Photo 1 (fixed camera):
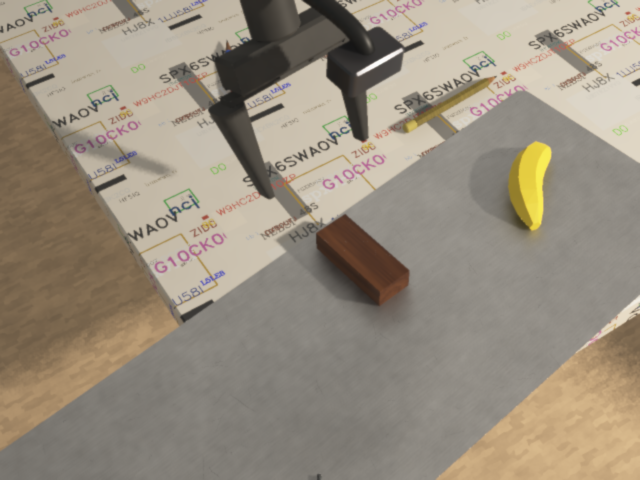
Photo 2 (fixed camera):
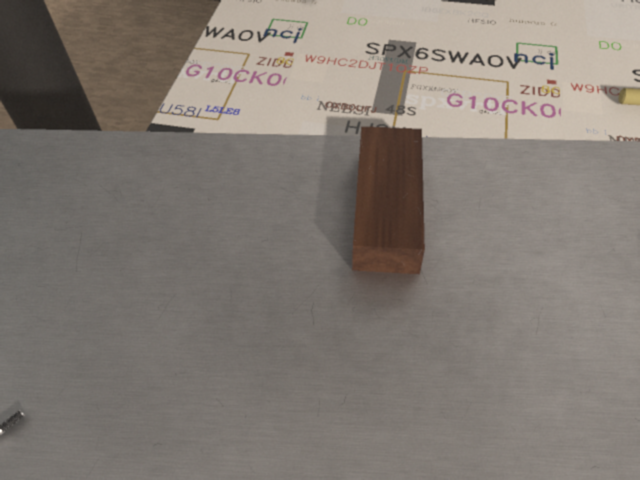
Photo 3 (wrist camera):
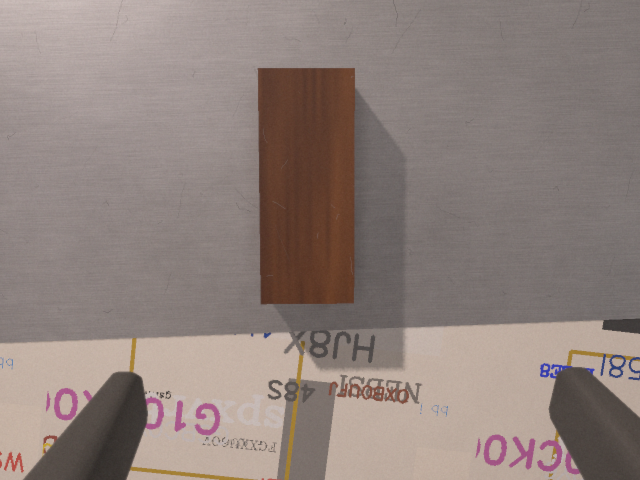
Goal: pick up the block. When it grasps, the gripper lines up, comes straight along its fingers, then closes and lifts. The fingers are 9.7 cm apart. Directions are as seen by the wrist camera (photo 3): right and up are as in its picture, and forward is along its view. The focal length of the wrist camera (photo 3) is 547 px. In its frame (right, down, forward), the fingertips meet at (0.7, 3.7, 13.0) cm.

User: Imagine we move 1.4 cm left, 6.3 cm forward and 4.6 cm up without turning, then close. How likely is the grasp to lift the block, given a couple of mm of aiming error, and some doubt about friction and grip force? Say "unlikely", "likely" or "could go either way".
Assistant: unlikely

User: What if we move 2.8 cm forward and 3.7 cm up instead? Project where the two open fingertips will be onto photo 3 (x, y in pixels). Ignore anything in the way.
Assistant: (176, 239) and (511, 237)

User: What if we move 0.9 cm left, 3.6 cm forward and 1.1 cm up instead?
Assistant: (153, 325) and (471, 323)
